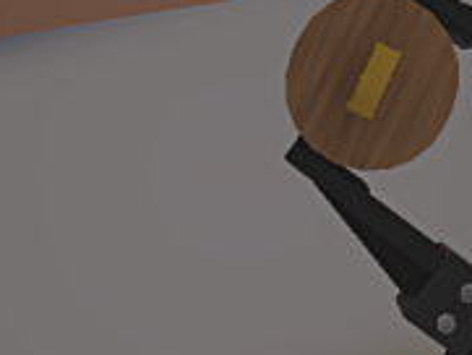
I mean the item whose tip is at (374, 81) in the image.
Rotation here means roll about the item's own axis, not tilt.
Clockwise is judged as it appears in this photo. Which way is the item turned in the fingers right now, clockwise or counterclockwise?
counterclockwise
